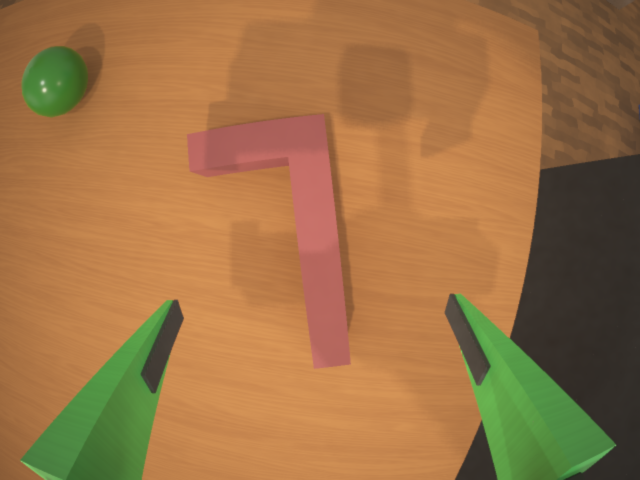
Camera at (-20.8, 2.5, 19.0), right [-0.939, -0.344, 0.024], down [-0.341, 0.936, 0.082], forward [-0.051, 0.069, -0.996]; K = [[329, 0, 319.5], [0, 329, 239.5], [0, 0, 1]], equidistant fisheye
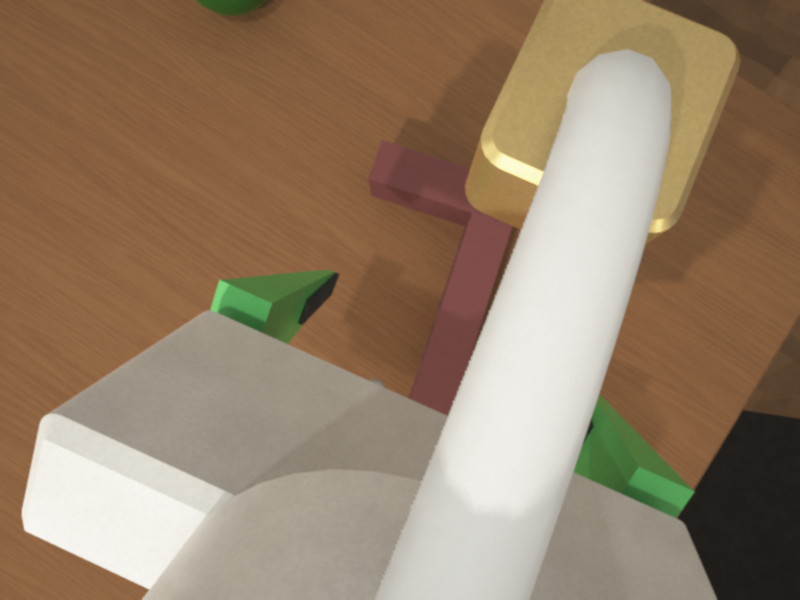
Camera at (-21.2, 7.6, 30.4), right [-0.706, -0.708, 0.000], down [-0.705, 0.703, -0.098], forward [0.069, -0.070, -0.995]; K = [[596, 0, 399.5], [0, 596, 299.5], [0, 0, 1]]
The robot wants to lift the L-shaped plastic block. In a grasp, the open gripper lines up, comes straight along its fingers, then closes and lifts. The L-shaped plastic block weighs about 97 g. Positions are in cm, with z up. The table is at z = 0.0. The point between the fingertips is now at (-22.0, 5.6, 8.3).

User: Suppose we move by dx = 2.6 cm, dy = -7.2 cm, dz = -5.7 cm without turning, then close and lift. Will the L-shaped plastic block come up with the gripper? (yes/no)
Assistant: no

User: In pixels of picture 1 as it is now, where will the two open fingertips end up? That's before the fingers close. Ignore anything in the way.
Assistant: (223, 130) and (405, 127)
